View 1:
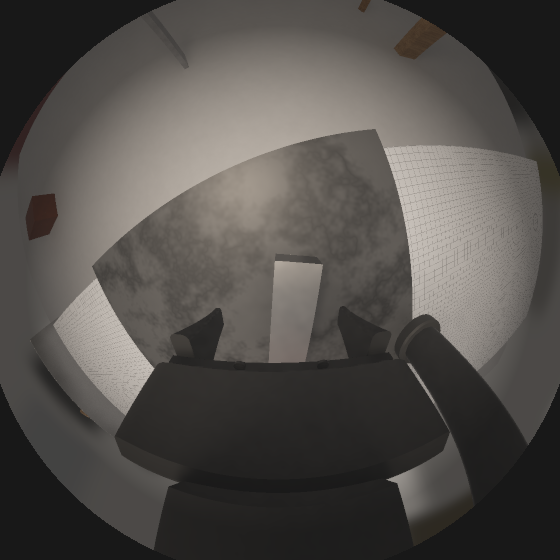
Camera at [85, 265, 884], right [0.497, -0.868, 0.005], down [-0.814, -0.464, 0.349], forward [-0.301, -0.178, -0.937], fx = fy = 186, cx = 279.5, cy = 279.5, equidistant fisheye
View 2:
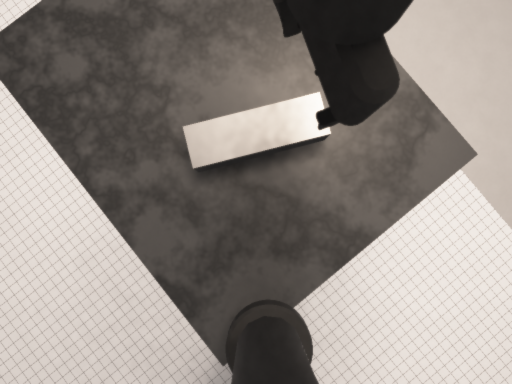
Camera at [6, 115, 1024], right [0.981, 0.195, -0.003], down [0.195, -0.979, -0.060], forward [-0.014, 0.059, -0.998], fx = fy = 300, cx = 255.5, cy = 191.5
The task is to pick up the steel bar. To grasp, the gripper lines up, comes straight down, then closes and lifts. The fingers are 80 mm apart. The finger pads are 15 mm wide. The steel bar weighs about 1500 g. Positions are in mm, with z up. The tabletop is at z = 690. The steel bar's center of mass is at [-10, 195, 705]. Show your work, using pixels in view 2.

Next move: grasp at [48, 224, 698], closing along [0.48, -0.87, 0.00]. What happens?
Open fingertips: [301, 86] and [324, 154]
Their height above the table: 8 mm
Way in: clear.
The fingers overlap it by 23 mm from their tips.
Width at the pads: 45 mm
Once gripped, the pads press on it head-on.
Weight: about 1500 g
Center of mass: [256, 133], 66 mm horizontally from the middle of where it's gripped
That's more twist than the pads can resist.
Answer: It swings in the fingers, since they grip too far from its center of mass.
